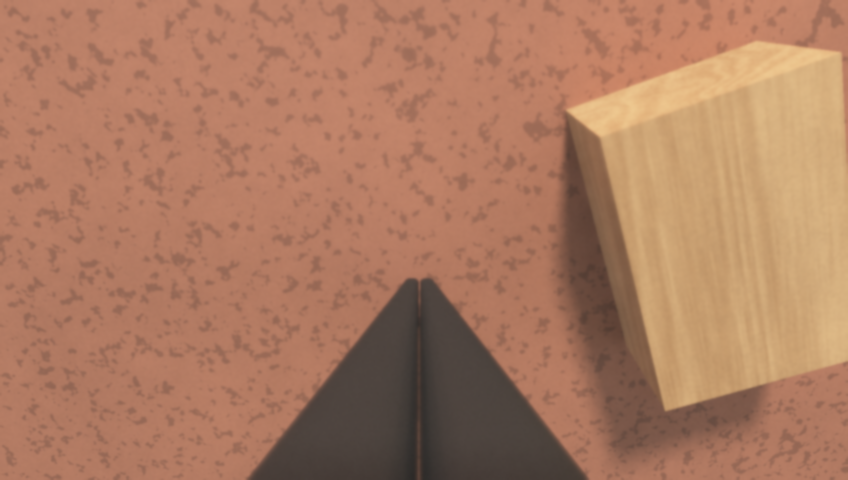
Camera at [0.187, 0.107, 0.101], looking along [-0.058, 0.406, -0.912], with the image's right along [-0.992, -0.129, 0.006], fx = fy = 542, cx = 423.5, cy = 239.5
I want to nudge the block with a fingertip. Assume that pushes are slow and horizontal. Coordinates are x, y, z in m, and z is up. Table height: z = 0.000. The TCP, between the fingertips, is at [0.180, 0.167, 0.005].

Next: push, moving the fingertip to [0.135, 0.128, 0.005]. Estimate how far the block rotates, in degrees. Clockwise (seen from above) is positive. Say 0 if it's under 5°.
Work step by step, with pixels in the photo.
The push goes from [419, 311] to [688, 160].
In the photo, it goes mostly right.
The center of mass is at [709, 232]. Projected to the push's height, it's at [695, 221].
The push's line passes above the center of mass.
Pushing right, above the center of mass, turns it clockwise.
Answer: 35
